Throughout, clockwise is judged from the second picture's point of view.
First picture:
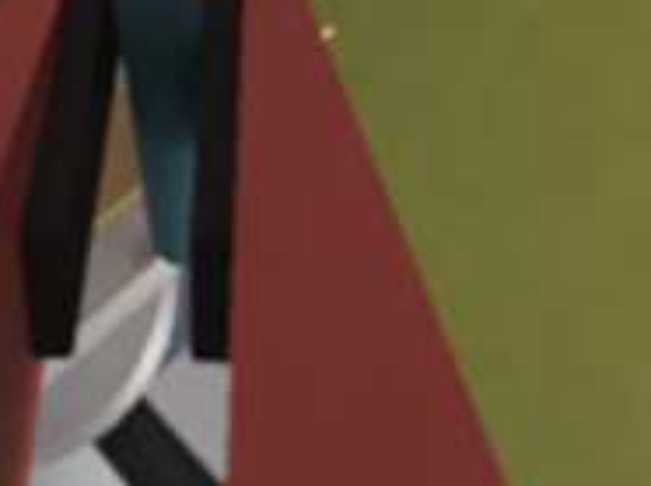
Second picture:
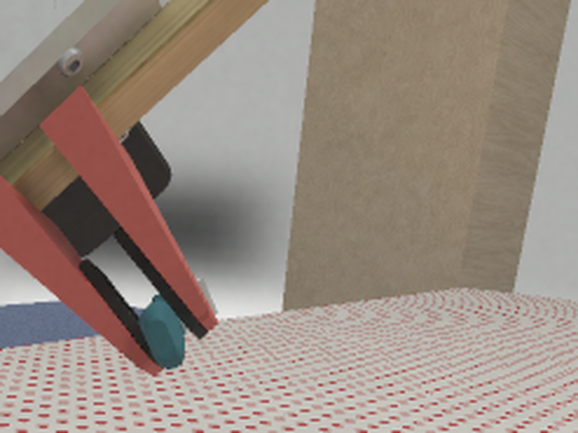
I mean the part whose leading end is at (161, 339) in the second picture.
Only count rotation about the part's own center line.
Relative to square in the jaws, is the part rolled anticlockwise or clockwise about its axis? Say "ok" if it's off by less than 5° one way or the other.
clockwise

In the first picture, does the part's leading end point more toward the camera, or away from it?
away
